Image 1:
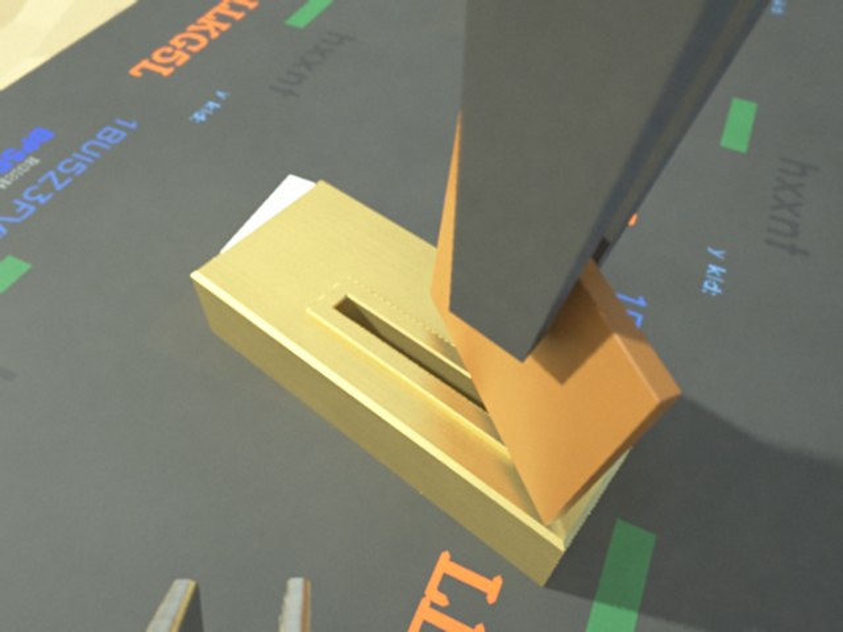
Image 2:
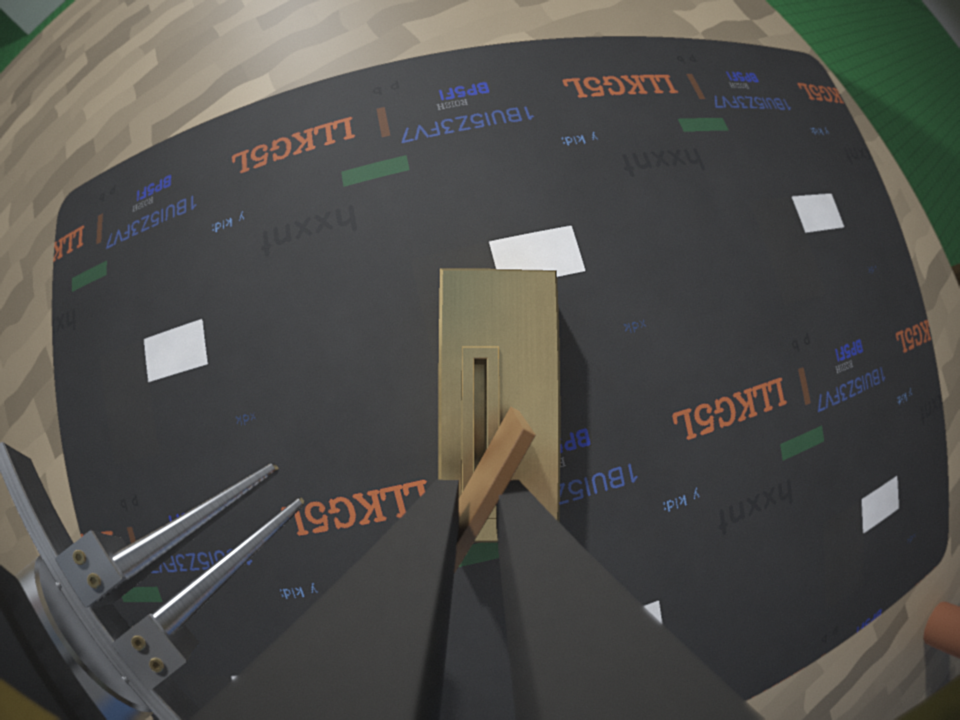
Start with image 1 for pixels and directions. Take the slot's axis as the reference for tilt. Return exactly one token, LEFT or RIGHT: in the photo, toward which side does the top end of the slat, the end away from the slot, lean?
RIGHT
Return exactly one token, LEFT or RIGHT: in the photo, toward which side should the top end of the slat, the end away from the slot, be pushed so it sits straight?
LEFT
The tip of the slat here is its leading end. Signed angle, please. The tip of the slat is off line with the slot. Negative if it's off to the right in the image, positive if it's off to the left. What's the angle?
3.8°
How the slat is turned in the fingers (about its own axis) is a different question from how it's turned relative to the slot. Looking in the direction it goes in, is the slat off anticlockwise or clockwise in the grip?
clockwise
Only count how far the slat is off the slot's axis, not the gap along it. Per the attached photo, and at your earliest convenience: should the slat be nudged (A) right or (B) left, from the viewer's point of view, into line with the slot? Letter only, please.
B
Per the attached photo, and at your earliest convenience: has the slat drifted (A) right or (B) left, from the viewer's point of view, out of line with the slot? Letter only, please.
A
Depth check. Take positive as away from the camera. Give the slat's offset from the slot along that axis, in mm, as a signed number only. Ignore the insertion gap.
-8.4
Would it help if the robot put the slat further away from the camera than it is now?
Yes
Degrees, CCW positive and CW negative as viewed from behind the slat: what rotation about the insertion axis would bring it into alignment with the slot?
28.5°
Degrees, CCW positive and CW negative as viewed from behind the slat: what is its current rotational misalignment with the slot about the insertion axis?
-28.5°
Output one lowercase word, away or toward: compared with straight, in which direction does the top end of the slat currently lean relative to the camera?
toward
